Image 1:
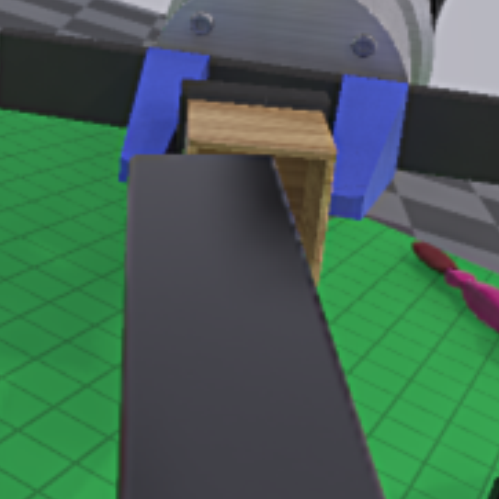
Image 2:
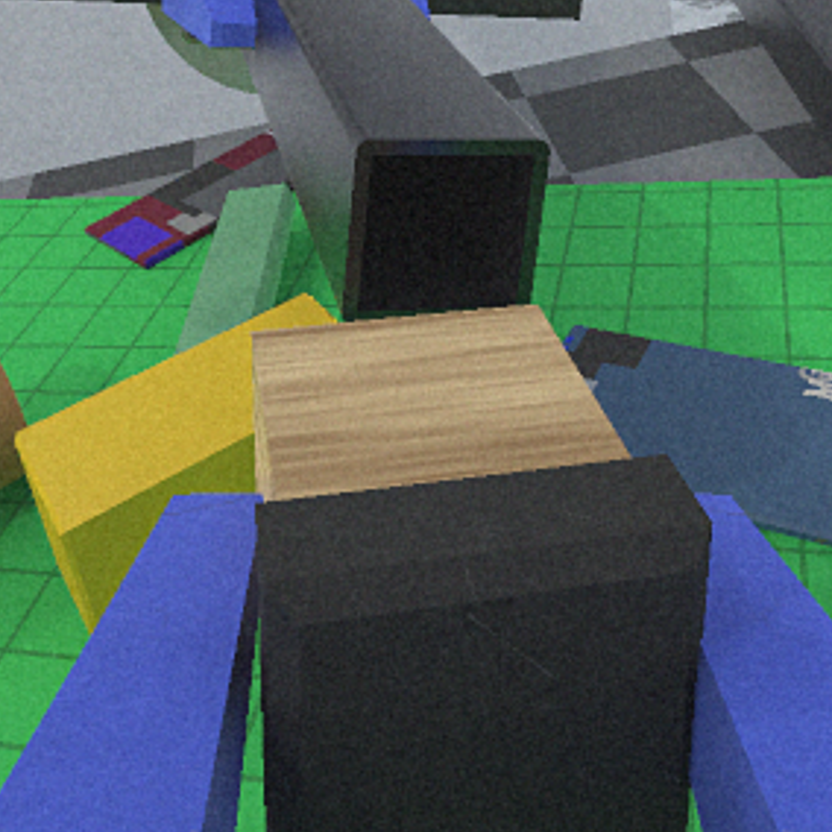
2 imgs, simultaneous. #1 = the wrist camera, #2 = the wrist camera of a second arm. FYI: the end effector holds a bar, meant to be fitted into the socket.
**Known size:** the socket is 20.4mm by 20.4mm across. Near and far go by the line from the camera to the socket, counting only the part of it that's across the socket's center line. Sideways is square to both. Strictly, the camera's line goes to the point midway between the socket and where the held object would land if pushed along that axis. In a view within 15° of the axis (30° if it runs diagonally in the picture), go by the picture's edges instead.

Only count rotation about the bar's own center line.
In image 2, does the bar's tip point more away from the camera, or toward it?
toward
